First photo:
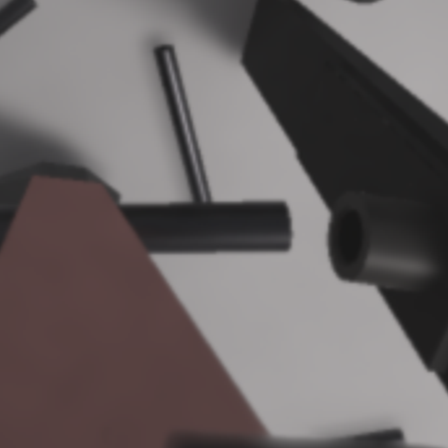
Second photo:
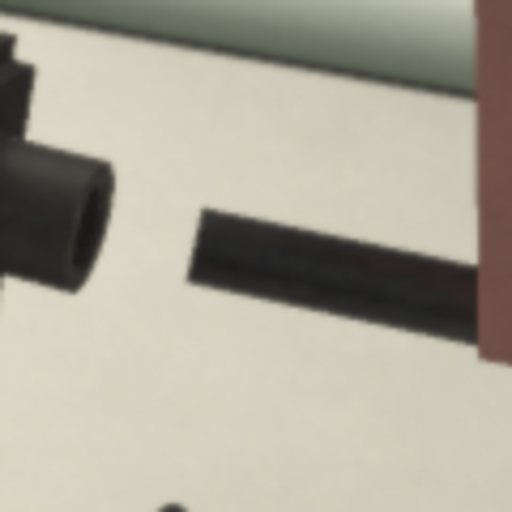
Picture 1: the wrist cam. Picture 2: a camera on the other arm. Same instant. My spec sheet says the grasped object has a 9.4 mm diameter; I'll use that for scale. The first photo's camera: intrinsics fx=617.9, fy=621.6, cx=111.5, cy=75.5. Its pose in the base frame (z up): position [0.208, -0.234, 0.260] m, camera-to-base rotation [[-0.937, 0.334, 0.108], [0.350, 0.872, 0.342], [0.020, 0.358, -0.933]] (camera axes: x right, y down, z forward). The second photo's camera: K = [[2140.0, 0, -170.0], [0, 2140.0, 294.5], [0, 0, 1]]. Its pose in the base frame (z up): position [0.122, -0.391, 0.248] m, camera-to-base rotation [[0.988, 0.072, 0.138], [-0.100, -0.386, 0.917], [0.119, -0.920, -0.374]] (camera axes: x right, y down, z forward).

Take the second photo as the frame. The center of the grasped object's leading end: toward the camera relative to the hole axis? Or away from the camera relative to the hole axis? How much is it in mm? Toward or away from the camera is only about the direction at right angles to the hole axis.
1.6 mm toward
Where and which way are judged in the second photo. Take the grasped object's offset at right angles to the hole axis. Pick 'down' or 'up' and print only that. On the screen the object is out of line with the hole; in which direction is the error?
up
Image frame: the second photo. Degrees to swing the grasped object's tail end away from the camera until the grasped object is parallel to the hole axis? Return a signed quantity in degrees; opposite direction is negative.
-12
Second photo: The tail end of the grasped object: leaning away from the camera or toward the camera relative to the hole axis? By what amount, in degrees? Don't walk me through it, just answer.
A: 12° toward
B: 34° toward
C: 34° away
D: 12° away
D
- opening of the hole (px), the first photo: (347, 235)
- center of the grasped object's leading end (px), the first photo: (285, 226)
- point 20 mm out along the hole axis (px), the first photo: (246, 220)
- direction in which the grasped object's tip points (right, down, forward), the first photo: [1.00, -0.02, -0.01]
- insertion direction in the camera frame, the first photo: [0.98, 0.16, 0.08]
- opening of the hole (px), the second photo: (90, 227)
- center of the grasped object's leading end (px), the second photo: (193, 245)
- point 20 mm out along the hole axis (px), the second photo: (248, 269)
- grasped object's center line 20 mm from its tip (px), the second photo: (361, 281)
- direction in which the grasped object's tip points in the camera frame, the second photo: [-0.96, -0.22, 0.16]
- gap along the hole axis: 13.2 mm
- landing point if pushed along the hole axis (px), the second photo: (89, 217)
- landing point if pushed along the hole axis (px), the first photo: (352, 236)
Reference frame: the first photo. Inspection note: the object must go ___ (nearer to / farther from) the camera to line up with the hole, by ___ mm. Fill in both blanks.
Farther from, 2.0 mm
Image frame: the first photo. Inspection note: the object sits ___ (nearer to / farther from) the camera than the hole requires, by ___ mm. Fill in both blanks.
Nearer to, 2.0 mm
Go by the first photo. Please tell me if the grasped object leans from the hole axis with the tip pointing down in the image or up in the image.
up
